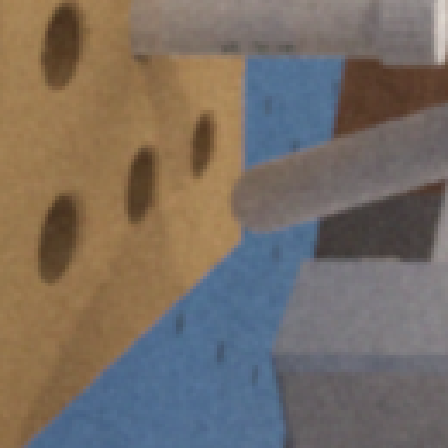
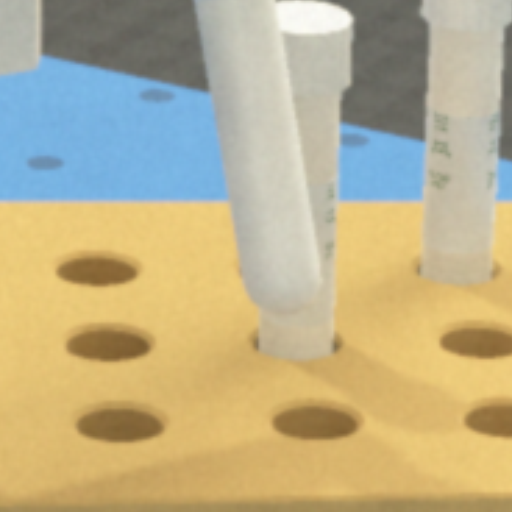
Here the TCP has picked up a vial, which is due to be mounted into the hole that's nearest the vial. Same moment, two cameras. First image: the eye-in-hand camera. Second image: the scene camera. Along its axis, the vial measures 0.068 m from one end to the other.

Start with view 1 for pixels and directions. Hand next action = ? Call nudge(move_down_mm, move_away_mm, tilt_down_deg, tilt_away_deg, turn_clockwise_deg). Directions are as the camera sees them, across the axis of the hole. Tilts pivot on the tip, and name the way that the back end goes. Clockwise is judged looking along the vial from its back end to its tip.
nudge(-2.4, 2.8, 16, 14, 0)
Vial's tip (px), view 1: (235, 207)
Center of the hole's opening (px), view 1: (144, 186)
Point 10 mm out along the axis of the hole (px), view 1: (222, 187)
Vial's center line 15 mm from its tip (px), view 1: (343, 173)
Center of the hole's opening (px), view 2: (314, 419)
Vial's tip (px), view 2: (287, 314)
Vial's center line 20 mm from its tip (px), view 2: (256, 126)
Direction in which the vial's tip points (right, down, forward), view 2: [0.14, 0.97, 0.21]
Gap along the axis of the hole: 13.0 mm
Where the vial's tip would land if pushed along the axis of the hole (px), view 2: (285, 425)
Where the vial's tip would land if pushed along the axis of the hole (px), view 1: (132, 206)
